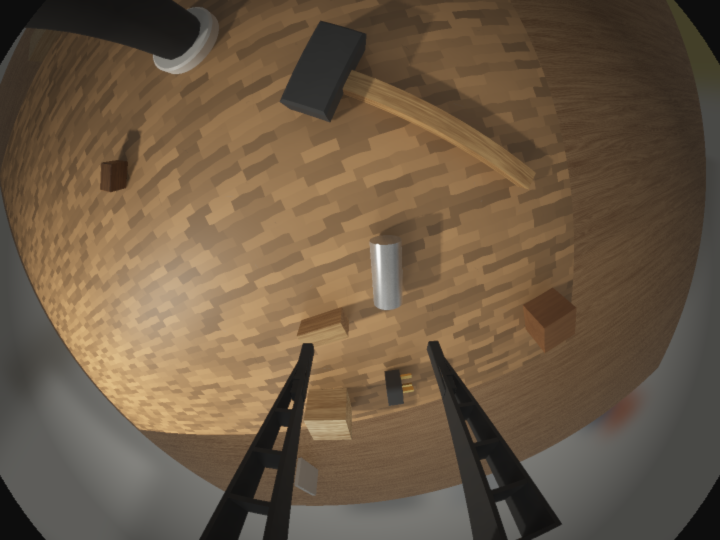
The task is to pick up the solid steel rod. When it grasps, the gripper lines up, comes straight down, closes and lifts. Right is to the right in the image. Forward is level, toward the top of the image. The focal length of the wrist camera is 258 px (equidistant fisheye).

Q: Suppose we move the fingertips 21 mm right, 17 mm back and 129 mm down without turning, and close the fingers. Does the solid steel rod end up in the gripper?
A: No.
